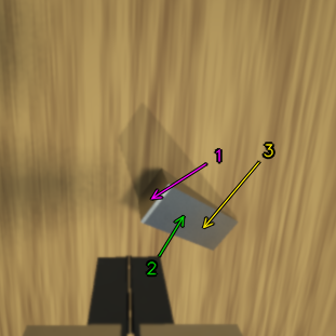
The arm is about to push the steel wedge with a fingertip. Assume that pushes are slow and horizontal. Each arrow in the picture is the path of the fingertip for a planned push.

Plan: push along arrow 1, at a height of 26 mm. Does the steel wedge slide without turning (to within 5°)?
No.
